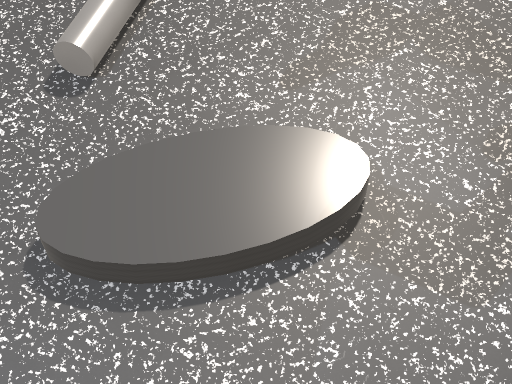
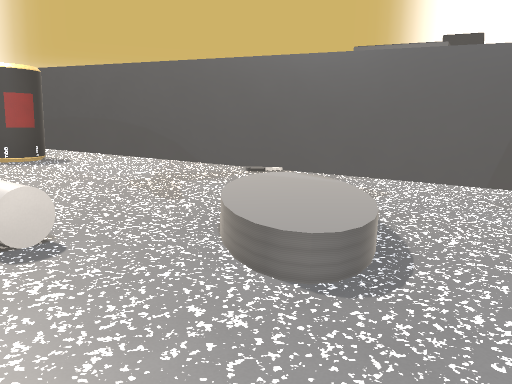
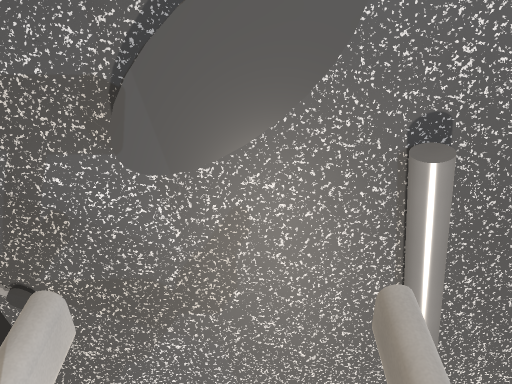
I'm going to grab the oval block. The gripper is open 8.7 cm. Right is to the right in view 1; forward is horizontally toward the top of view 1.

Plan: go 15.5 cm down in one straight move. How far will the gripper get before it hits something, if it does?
About 14.5 cm
